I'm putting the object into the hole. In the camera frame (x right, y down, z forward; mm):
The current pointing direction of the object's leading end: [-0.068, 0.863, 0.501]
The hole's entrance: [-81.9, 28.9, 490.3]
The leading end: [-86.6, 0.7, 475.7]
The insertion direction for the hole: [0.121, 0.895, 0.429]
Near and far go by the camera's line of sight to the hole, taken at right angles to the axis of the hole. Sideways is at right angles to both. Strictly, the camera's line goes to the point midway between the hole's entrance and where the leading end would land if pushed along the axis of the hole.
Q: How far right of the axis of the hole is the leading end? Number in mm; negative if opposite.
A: -1.0

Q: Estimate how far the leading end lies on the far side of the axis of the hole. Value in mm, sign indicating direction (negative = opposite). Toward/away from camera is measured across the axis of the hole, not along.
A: -0.8

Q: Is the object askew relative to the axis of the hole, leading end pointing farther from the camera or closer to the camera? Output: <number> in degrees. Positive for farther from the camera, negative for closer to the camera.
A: 7

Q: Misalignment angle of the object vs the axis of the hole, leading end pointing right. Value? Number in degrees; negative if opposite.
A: -9
